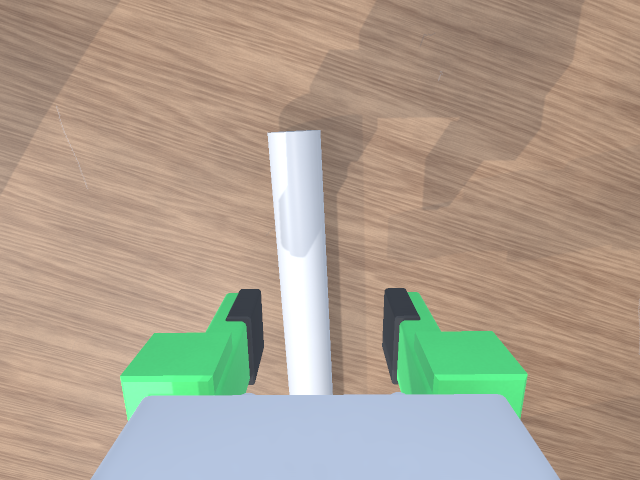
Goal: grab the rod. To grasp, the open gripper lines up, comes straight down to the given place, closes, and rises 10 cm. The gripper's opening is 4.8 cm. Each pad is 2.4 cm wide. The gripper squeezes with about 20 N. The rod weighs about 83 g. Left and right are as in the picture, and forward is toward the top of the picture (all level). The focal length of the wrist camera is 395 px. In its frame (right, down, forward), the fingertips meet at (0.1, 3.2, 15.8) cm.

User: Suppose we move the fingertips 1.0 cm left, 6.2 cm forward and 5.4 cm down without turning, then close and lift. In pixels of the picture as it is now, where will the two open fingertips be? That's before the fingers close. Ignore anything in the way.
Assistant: (253, 151) and (352, 150)

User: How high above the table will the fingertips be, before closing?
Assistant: 0.8 cm

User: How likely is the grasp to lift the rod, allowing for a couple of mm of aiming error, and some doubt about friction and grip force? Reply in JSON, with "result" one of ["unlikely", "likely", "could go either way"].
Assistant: {"result": "likely"}

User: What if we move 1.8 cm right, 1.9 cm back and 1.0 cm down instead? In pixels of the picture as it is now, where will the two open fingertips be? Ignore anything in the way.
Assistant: (307, 348) and (418, 348)
